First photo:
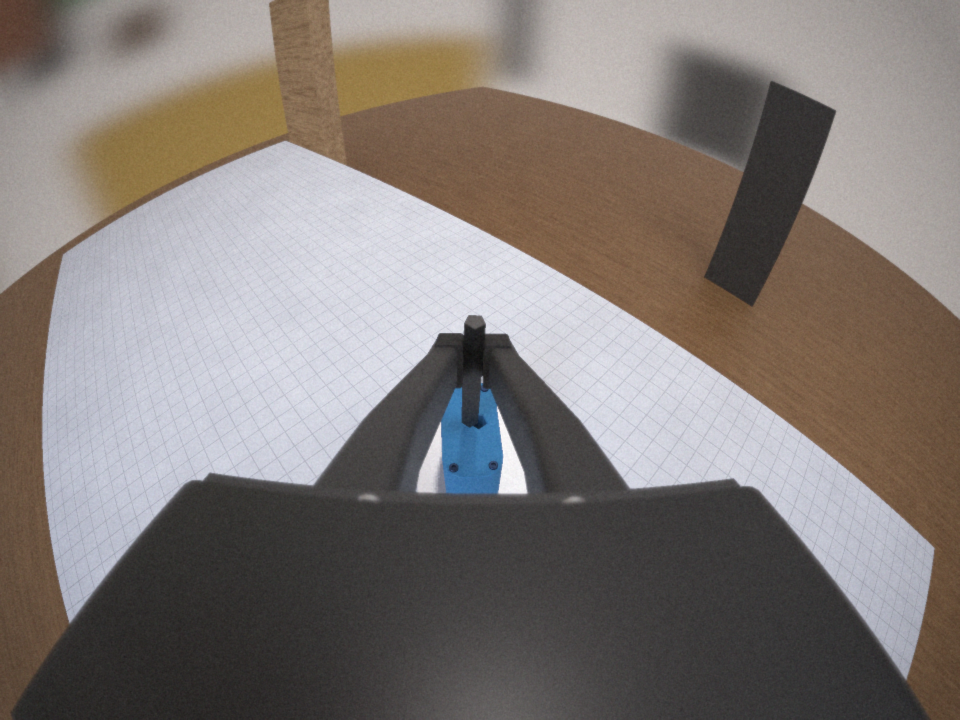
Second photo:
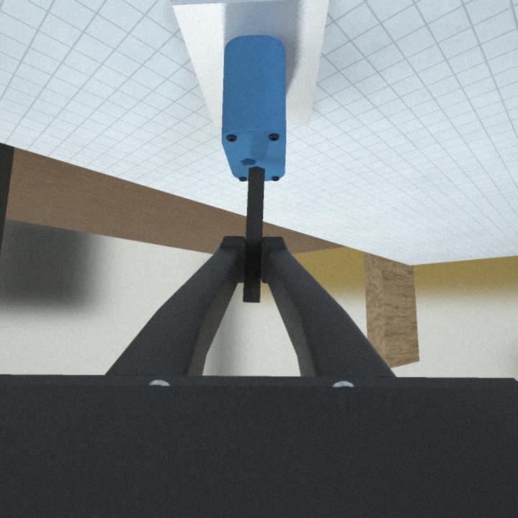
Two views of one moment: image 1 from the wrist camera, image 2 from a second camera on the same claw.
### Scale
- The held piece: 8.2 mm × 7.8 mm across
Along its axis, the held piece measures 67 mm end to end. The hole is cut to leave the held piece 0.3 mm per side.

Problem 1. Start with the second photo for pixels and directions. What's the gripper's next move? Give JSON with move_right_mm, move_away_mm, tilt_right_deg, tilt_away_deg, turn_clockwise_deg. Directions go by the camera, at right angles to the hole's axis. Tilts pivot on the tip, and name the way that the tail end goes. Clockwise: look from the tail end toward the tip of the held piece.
{"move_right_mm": -4.2, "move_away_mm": 3.3, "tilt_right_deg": 2, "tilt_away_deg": 0, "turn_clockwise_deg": -5}
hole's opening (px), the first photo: [478, 421]
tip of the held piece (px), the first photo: [469, 420]
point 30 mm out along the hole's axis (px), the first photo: [479, 384]
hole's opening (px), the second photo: [248, 162]
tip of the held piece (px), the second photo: [256, 169]
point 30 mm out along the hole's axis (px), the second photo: [247, 218]
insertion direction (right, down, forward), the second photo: [0.01, -0.99, 0.16]
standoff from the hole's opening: 5 mm
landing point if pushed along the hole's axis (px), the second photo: [256, 159]
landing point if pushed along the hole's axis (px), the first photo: [469, 426]

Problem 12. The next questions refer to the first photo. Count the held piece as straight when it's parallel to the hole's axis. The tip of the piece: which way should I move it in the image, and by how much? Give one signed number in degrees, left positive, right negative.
-1.6°

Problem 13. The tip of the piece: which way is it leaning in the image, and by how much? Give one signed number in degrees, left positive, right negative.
1.6°
